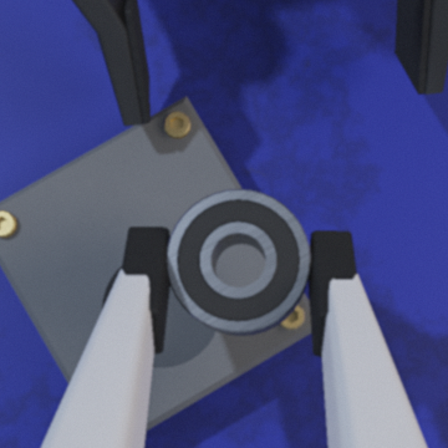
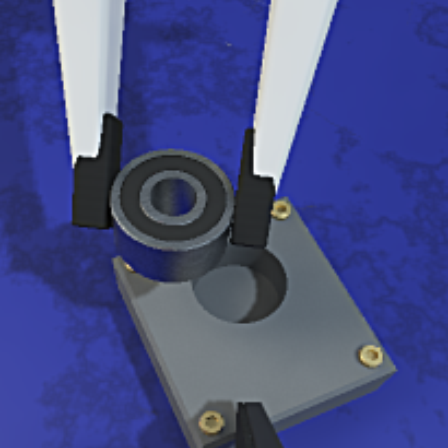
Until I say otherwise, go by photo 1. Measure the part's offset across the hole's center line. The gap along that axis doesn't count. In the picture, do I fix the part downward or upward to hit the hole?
Fix it downward in the picture.
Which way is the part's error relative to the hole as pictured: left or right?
Right
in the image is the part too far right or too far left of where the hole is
too far right
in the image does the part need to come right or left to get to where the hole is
left
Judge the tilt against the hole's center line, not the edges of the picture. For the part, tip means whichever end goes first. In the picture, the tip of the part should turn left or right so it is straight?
left
